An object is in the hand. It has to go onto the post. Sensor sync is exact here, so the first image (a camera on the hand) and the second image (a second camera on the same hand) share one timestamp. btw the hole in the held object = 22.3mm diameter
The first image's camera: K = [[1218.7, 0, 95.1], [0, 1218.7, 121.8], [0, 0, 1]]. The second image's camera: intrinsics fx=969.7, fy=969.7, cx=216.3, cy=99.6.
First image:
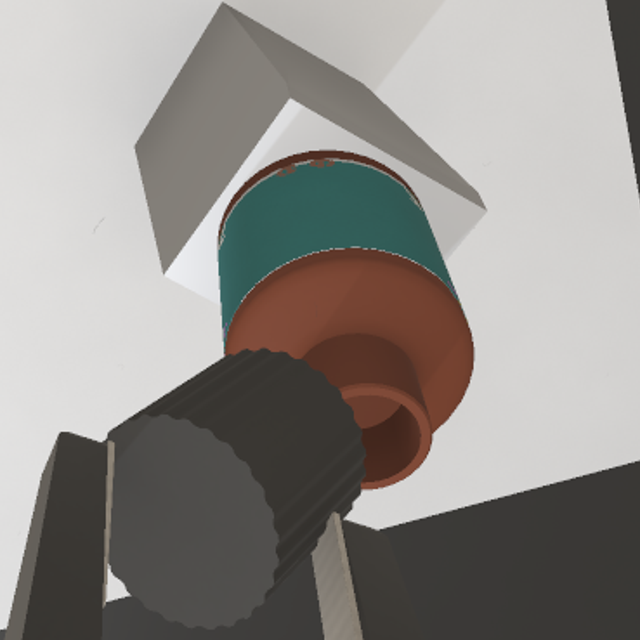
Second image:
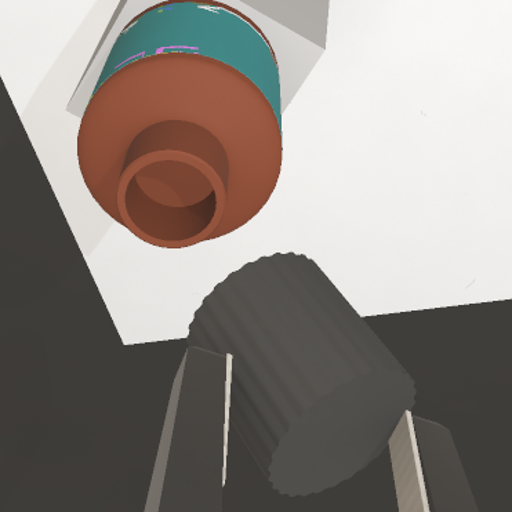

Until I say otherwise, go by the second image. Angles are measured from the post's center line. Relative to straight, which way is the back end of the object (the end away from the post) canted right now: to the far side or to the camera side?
Far side
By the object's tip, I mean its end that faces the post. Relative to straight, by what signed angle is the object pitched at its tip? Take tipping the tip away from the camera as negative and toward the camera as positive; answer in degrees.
+11°
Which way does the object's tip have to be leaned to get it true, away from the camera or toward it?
Away
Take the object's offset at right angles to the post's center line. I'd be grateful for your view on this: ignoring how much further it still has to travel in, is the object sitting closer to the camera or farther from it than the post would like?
farther
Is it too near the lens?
No
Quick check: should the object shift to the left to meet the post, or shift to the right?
It should shift to the left.
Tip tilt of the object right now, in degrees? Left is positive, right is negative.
+31°
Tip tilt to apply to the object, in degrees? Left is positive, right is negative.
-31°
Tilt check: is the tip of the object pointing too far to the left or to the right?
left
